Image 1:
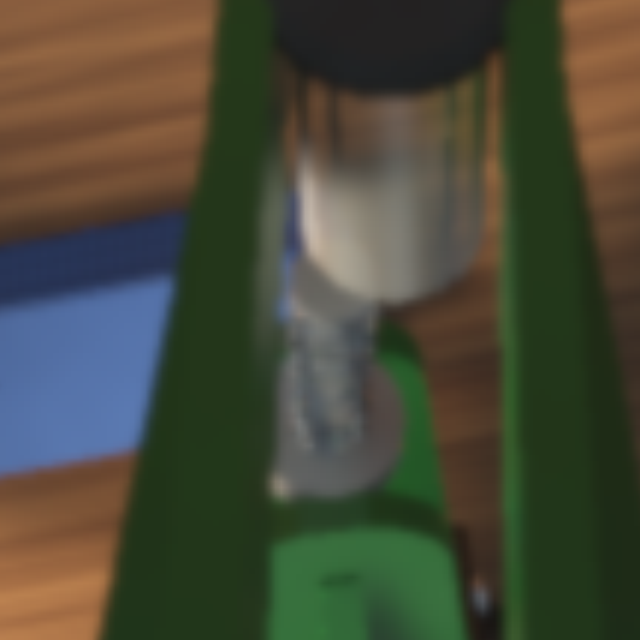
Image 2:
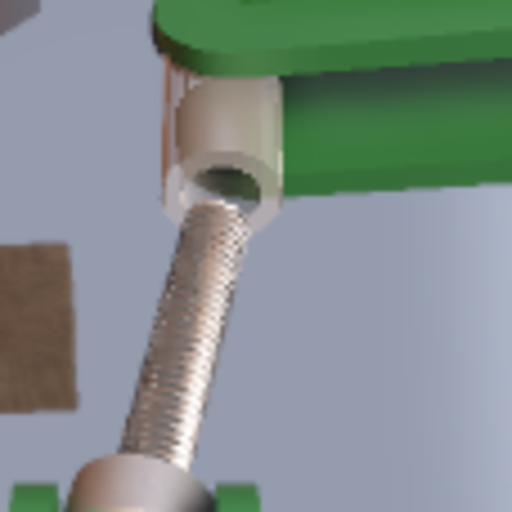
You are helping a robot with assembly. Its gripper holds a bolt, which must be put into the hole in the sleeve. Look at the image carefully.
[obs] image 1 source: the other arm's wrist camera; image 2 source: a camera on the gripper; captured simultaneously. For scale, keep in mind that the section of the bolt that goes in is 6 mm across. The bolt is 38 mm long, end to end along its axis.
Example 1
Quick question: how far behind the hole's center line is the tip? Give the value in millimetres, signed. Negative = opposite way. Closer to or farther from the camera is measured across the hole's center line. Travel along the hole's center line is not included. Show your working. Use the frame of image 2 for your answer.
Image 2: tip at [217, 223], hole at [221, 196]
Image 1: tip at [332, 279], hole at [393, 218]
Let g be the gap along the axis, d the offset away from image 2's camera, and s the offset to the right in image 2
s ≈ -0.4 mm
In image 2 it looks 2.4 mm out along the axis: 0.68 g + 0.74 d = 2.4
In image 1 it looks -4.0 mm across the axis (right is positive): 1.0 d + 0.08 s = -4.0
Solving: g = 7.8 mm, d = -4.0 mm
So: -4.0
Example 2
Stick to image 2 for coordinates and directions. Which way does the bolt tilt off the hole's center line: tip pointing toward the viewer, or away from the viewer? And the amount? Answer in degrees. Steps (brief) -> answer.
If it were straight, the bolt would be seen about 43° from end-on
It's seen about 43° from end-on
Its rear end leans 43 - 43 = 0°
So: 0°
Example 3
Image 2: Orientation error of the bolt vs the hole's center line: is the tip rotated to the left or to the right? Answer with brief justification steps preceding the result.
Tip at [217, 223]
30 mm back along its center line: [149, 479]
If it were straight, that would be at [217, 488]
The difference has a component of 67.5 px to the left
At about 12.93 px/mm, that's 67.5 / 12.93 = 5.2 mm
Its rear end leans asin(5.2 / 30) = 10° that way, so its tip points to the right
So: right
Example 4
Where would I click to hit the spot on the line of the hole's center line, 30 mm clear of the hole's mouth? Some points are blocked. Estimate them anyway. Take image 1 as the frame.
[397, 432]
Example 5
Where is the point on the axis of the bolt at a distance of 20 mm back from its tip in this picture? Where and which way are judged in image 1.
[330, 371]
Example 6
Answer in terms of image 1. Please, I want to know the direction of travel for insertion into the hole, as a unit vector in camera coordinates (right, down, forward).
[0.00, -0.61, -0.79]
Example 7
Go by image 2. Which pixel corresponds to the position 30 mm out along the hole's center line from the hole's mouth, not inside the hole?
[222, 445]
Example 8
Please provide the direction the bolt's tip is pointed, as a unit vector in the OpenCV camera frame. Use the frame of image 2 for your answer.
[0.19, -0.73, 0.66]
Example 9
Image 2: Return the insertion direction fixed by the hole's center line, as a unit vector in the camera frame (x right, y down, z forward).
[0.01, -0.75, 0.66]
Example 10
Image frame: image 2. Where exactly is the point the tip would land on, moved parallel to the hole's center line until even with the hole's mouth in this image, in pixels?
[217, 164]
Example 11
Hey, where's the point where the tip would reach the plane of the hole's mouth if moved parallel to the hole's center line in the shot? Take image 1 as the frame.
[329, 218]
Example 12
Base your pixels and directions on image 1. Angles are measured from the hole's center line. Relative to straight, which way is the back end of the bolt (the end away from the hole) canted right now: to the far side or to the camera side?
Far side
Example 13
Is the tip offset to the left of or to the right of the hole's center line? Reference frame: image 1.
left
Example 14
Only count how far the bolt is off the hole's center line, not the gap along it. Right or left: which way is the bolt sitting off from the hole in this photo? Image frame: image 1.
left
